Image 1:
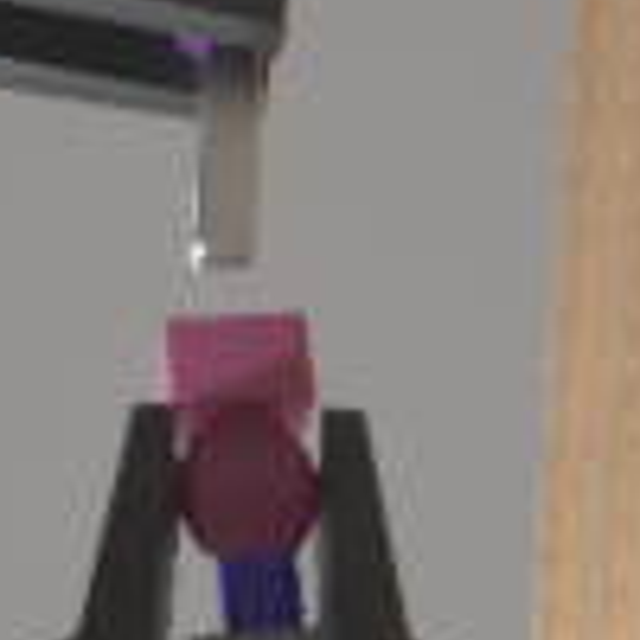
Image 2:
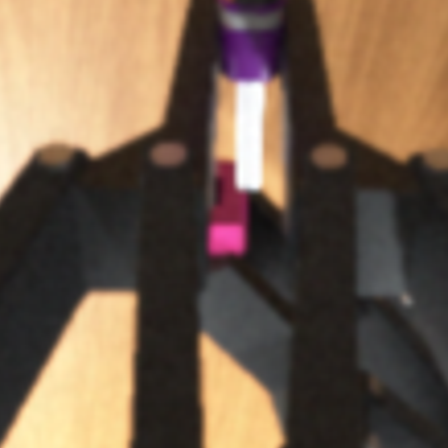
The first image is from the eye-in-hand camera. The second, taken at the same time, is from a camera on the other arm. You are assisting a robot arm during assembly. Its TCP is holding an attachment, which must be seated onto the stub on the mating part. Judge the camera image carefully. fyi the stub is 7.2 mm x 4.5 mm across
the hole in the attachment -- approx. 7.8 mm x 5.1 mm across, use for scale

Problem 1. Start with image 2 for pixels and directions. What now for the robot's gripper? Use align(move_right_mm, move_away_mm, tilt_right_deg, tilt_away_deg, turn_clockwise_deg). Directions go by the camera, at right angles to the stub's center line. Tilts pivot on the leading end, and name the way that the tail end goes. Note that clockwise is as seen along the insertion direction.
align(8.0, -1.9, -1, -7, 1)
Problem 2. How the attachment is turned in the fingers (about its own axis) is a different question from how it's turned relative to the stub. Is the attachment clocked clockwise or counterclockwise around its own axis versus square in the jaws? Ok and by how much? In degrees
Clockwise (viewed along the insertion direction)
5° clockwise
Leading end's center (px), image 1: [230, 340]
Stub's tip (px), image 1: [224, 261]
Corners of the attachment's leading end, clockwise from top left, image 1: [163, 316], [306, 309], [291, 361], [159, 369]
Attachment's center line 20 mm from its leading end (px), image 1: [248, 491]
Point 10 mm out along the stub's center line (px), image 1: [222, 336]
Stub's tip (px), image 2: [248, 176]
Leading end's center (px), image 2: [211, 190]
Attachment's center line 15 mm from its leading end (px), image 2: [213, 227]
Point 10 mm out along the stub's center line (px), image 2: [248, 207]
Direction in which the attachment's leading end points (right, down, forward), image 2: [0.02, -0.67, -0.74]
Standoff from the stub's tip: 6.4 mm
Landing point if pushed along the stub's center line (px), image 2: [210, 170]
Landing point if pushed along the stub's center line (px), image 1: [231, 293]
